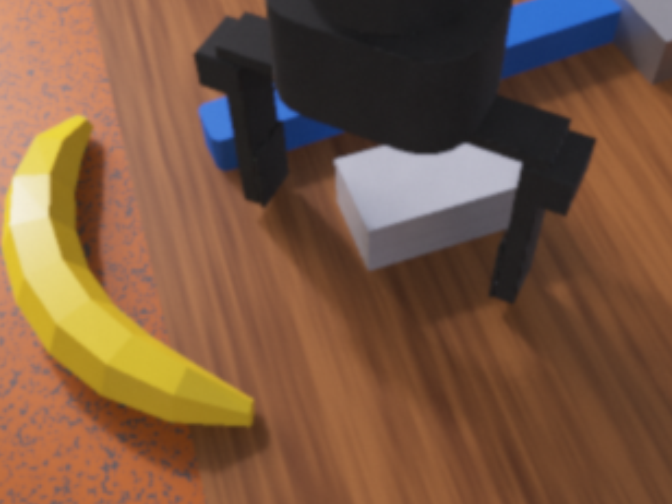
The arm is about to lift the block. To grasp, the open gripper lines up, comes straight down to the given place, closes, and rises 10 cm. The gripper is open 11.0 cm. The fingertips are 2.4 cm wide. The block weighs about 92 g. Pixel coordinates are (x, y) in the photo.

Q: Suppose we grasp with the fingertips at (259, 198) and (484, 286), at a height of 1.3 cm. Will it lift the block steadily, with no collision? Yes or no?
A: No
